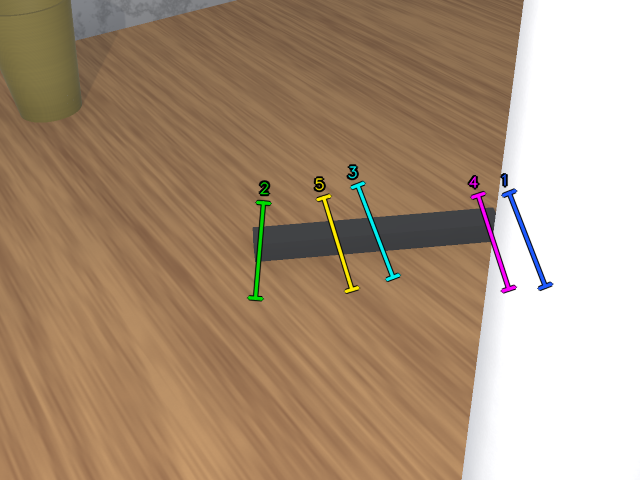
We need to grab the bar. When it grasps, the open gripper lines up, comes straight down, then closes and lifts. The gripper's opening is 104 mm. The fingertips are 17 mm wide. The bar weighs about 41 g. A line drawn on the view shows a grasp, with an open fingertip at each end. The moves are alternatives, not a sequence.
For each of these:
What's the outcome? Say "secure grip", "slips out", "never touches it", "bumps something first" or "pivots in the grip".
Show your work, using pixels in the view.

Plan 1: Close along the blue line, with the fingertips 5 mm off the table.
Open fingertips: (509, 193) and (545, 286)
Way in: clear.
Between the pads: nothing. They close 9 mm to the side of it.
Answer: never touches it

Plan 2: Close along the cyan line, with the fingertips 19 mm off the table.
Open fingertips: (357, 185) and (392, 277)
Way in: clear.
Between the pads: nothing. They close 5 mm short of it.
Answer: never touches it
